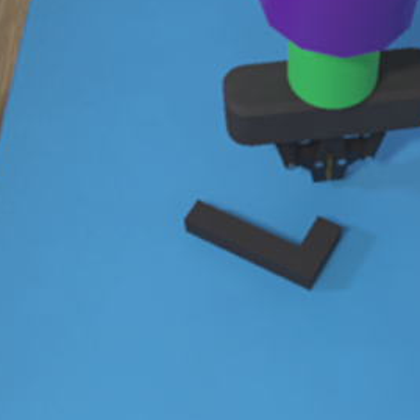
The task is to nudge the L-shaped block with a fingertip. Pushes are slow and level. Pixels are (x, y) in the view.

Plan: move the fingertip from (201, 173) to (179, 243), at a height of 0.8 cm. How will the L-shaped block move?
It slides, and turns counterclockwise by about 30° (seen from above).

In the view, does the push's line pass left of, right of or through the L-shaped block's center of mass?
Left of it

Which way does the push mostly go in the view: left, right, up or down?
down
